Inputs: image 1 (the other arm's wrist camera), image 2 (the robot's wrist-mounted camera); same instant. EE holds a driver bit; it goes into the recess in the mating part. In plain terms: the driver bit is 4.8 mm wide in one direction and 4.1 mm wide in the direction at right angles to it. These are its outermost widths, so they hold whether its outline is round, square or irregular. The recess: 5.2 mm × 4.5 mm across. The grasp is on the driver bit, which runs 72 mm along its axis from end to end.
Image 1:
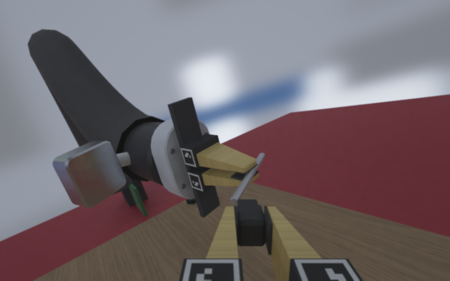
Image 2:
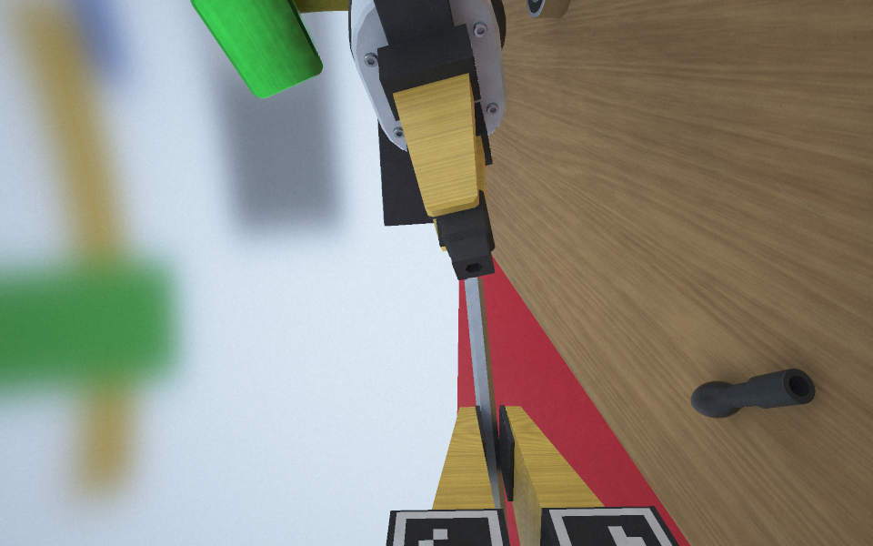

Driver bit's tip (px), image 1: (233, 201)
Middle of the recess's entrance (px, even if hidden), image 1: (247, 208)
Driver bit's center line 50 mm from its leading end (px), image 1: (255, 166)
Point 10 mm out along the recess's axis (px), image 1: (245, 199)
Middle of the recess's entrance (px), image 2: (473, 268)
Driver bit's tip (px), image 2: (473, 278)
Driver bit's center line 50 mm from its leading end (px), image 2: (493, 480)
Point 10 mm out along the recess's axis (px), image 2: (479, 299)
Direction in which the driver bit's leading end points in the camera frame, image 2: [-0.08, -0.98, 0.16]
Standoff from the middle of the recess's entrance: 7 mm
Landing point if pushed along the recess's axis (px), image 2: (469, 255)
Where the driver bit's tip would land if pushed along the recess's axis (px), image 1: (234, 208)
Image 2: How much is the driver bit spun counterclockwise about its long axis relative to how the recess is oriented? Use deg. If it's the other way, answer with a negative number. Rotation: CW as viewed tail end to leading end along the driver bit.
-2
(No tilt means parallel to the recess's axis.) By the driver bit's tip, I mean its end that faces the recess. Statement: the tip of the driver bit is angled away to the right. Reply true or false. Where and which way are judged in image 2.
true
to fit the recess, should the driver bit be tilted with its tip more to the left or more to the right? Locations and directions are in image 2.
left
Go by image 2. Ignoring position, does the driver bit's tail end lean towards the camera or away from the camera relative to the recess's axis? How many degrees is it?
Away, 22 degrees
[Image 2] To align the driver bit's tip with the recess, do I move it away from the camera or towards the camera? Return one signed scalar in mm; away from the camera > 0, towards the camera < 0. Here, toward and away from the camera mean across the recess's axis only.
7
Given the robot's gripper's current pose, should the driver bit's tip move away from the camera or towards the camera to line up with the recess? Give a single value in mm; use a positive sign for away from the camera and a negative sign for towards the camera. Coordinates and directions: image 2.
7
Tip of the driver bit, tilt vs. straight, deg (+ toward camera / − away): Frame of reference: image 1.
-3°
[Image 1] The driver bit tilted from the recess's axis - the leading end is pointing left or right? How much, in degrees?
Left, 22 degrees
